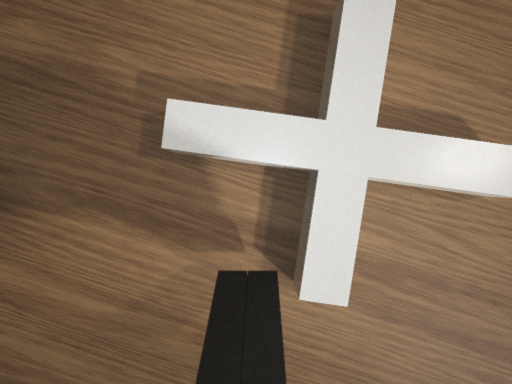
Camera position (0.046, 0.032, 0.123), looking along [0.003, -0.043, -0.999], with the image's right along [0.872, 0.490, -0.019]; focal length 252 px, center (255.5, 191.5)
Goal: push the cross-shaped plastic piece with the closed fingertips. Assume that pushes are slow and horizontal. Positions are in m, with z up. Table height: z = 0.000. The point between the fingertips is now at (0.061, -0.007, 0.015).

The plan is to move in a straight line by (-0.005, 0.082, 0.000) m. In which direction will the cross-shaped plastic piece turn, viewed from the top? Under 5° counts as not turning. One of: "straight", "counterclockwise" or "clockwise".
clockwise

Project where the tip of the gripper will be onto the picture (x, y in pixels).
(332, 104)

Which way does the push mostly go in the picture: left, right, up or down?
up

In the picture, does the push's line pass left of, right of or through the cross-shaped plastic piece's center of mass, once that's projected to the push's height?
Left of it
